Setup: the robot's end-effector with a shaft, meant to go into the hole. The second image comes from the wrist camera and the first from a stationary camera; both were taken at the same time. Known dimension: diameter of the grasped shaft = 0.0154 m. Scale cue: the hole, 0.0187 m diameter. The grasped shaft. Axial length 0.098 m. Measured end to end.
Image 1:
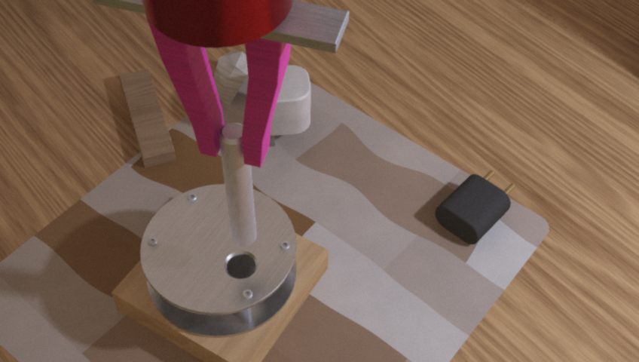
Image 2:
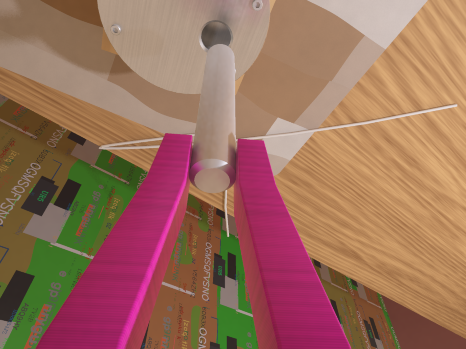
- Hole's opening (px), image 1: (240,264)
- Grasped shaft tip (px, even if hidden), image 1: (244,237)
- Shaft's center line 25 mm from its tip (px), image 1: (241,213)
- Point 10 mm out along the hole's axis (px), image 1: (240,256)
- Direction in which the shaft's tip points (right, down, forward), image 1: [-0.01, 0.62, 0.79]
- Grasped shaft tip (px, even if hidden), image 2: (220,56)
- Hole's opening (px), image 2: (215,38)
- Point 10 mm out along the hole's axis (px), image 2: (215,44)
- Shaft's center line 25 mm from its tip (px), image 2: (219,77)
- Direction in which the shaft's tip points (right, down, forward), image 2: [0.00, -0.68, 0.73]
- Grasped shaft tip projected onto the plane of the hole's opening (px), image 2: (221,37)
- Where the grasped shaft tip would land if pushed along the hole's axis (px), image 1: (246,264)
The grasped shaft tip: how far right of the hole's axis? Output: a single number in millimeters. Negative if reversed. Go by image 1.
3.7
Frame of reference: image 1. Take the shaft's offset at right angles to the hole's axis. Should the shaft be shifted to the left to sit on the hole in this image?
Yes
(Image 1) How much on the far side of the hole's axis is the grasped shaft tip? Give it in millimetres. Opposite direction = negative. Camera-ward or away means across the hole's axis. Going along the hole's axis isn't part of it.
-0.6
